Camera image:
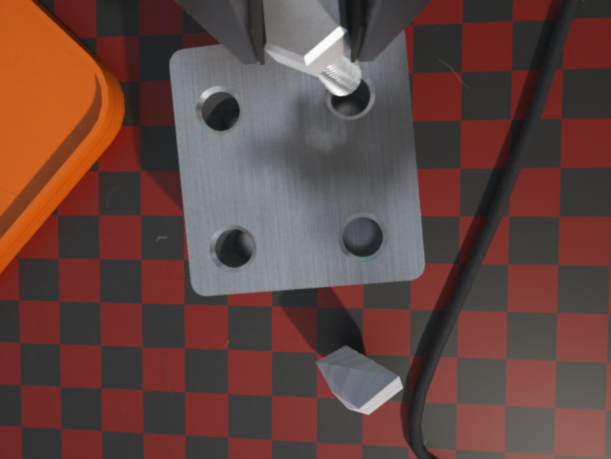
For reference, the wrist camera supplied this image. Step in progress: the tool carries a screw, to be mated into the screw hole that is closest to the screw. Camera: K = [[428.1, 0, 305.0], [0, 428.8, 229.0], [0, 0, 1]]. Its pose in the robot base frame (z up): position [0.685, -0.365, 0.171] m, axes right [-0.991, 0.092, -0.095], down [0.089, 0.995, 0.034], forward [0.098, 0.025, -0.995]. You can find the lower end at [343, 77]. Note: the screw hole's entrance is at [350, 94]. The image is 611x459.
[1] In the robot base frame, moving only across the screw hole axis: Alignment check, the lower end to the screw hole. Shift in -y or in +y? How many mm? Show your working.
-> Move right ≈ 1.9 mm, along [-1.00, 0.09, 0.00]
Move away from the camera ≈ -2.6 mm, along [-0.09, -1.00, 0.00]
y: 1.9 × 0.09 + -2.6 × -1.0 = 2.8 mm
So: +y, 2.8 mm

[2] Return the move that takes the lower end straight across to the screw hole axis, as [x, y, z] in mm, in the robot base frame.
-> [-1.6, 2.8, 0.0]

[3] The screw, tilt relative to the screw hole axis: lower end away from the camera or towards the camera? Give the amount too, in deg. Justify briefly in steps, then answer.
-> Lower end at [343, 77]
30 mm back along its center line: [313, 31]
If it were straight, that would be at [341, 27]
The difference has a component of 1.8 px towards the camera
At about 5.24 px/mm, that's 1.8 / 5.24 = 0.3 mm
Its back end leans asin(0.3 / 30) = 1° that way, so its lower end points away from the camera
So: Away, 1°

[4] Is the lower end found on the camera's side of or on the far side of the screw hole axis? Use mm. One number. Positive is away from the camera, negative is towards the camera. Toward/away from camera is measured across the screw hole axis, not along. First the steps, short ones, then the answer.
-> Lower end at [343, 77], screw hole at [350, 94]
Gap along the axis ≈ 6.9 mm
Pushed straight in, it lands at [343, 85]
Its miss has a component of 9.5 px away from the camera
Scale that way ≈ 3.63 px/mm
Offset = 9.5 / 3.63 = 2.6 mm
So: 2.6

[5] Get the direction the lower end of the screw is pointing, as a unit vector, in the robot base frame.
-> [-0.19, 0.01, -0.98]

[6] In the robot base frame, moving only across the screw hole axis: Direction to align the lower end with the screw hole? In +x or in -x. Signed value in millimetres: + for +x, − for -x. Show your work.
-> Move right ≈ 1.9 mm, along [-1.00, 0.09, 0.00]
Move away from the camera ≈ -2.6 mm, along [-0.09, -1.00, 0.00]
x: 1.9 × -1.0 + -2.6 × -0.09 = -1.7 mm
So: -1.7

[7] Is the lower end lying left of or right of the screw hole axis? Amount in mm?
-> Left, 1.9 mm
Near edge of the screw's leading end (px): [343, 95]
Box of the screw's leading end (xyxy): [325, 58, 361, 96]
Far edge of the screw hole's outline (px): [350, 74]
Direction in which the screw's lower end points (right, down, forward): [0.28, -0.04, 0.96]
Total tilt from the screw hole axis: 11°
